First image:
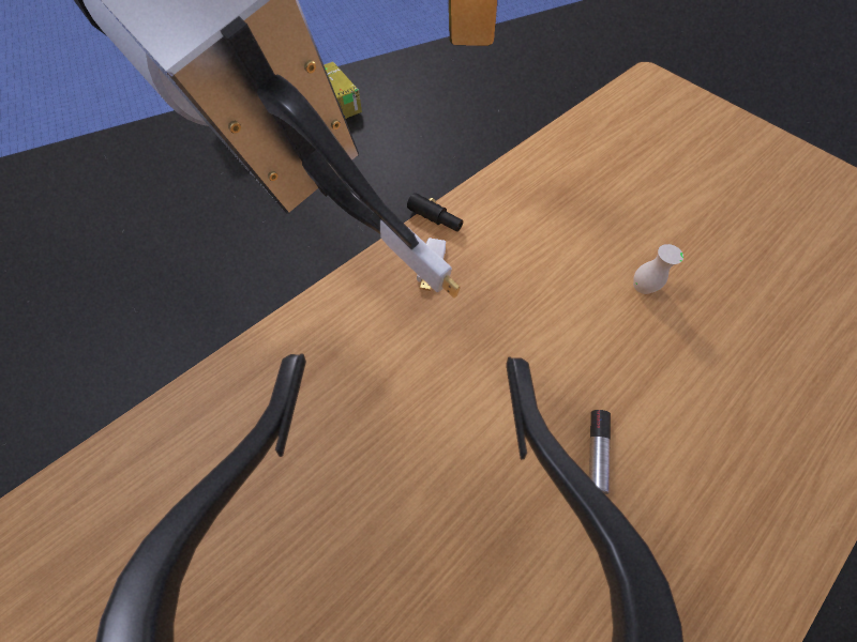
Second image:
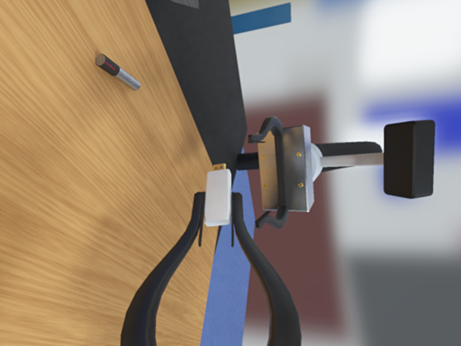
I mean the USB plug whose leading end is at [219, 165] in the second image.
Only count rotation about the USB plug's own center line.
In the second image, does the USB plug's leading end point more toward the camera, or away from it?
away
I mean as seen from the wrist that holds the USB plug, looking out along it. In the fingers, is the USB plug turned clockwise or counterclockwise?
counterclockwise
